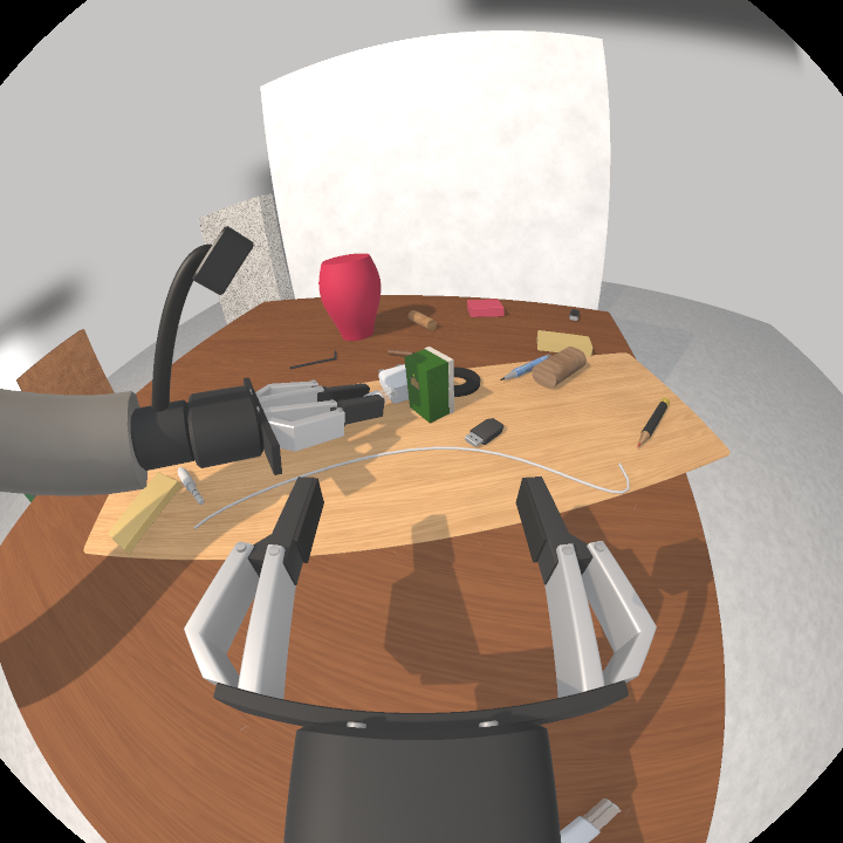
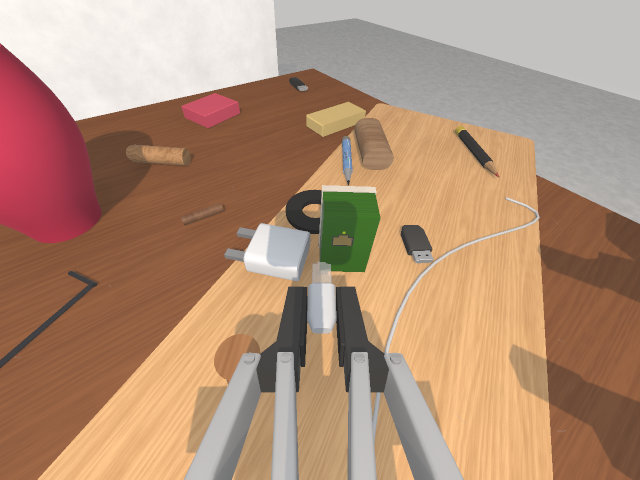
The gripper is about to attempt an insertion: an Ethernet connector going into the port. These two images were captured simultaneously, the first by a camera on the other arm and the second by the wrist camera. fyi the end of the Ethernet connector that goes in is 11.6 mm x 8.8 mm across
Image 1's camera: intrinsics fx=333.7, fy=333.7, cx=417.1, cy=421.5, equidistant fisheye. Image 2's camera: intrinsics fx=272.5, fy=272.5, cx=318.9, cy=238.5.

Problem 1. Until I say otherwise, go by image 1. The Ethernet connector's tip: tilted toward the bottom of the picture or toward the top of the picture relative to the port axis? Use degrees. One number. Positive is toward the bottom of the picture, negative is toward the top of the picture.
-2
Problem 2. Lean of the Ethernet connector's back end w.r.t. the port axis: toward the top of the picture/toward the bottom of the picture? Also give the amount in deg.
2° down
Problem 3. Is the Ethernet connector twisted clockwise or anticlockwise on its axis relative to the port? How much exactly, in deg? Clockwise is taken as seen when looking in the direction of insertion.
2° anticlockwise
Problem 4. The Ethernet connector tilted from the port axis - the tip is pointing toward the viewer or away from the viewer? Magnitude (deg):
2° toward
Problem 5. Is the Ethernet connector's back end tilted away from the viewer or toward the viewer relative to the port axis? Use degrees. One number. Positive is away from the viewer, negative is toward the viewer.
2
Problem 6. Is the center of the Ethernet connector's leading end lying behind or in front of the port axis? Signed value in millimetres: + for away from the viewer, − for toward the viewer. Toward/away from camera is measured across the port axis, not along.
15.4
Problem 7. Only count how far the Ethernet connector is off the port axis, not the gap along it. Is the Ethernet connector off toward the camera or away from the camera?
away from the camera
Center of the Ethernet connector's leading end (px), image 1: [394, 390]
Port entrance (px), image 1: [414, 383]
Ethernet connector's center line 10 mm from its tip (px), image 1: [385, 394]
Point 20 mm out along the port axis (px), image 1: [396, 391]
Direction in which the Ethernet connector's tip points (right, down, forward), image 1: [0.81, -0.44, 0.38]
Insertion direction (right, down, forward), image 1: [0.82, -0.41, 0.41]
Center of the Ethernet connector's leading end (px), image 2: [321, 266]
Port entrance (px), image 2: [342, 241]
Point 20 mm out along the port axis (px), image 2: [344, 266]
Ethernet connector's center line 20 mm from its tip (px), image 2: [321, 294]
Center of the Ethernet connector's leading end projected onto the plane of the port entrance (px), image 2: [321, 248]
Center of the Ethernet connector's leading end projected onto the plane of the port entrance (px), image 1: [407, 384]
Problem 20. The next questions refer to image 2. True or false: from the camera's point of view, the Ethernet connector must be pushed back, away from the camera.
False
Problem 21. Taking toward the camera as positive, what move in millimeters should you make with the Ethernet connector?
6.4 mm
